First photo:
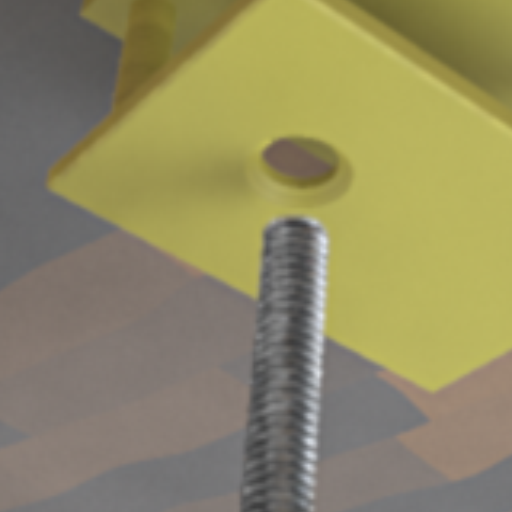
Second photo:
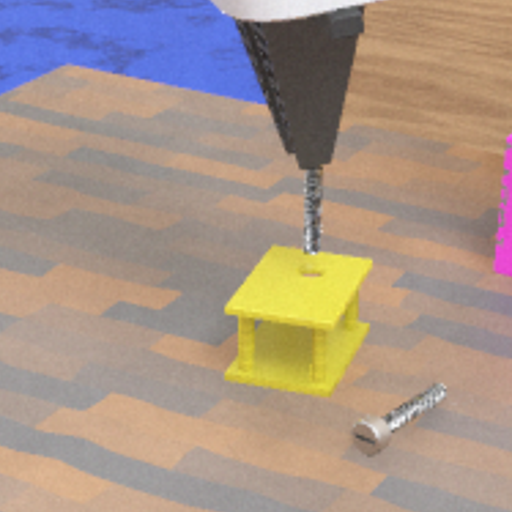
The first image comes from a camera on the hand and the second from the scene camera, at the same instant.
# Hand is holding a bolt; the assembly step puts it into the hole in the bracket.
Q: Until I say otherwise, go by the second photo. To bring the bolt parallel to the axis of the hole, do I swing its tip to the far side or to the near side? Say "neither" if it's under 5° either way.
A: neither

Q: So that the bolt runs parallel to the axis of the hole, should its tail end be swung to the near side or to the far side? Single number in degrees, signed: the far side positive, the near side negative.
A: 0
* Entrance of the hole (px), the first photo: (298, 173)
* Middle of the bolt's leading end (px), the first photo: (295, 233)
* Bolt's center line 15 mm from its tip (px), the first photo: (286, 373)
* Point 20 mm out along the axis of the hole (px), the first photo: (285, 352)
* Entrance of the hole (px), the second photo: (311, 270)
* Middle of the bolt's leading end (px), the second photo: (311, 251)
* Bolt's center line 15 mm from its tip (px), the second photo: (312, 208)
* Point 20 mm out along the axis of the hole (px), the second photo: (313, 214)
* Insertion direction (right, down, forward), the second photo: [-0.04, 0.83, 0.56]
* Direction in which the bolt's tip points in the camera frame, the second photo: [-0.03, 0.82, 0.57]
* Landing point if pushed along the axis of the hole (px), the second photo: (311, 271)
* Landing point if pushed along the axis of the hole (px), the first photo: (300, 174)

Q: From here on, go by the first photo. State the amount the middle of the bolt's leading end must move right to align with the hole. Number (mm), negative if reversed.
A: -0.1
